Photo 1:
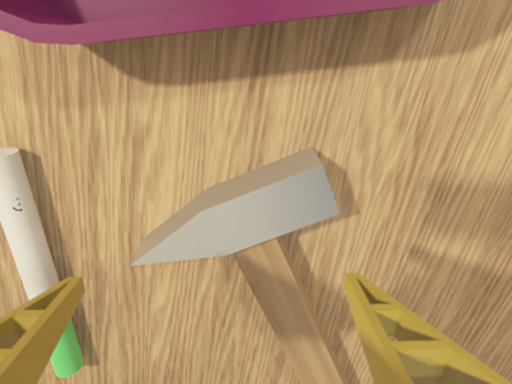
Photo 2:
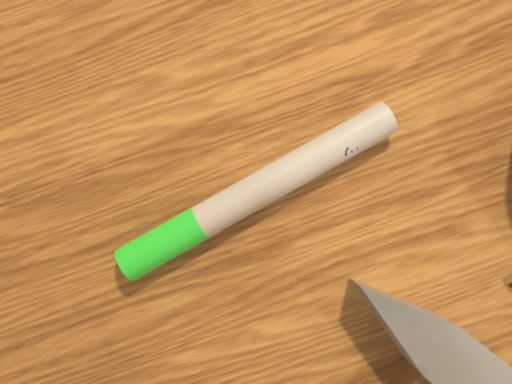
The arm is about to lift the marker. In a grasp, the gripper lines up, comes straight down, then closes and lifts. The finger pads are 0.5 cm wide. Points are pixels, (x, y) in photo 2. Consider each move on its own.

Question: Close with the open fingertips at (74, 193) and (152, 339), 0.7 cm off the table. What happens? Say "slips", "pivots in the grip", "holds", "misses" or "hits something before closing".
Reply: misses

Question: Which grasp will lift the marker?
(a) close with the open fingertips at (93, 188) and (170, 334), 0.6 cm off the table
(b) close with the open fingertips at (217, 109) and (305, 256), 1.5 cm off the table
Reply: (a)

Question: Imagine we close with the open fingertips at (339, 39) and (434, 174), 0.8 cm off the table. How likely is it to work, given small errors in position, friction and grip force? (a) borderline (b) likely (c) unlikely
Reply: a

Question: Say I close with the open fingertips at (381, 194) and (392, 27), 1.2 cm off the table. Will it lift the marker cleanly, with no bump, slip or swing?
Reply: No

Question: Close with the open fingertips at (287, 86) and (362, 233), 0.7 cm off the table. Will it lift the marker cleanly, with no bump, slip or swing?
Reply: Yes.

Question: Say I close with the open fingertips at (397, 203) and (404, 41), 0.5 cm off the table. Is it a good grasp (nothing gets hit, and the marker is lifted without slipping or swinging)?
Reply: No

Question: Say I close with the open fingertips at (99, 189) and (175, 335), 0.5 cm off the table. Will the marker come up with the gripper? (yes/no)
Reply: yes

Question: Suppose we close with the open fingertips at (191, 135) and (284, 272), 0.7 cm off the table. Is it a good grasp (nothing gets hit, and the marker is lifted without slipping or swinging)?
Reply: Yes

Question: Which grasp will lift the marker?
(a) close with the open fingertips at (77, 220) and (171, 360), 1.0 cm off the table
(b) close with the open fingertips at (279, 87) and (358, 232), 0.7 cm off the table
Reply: (b)
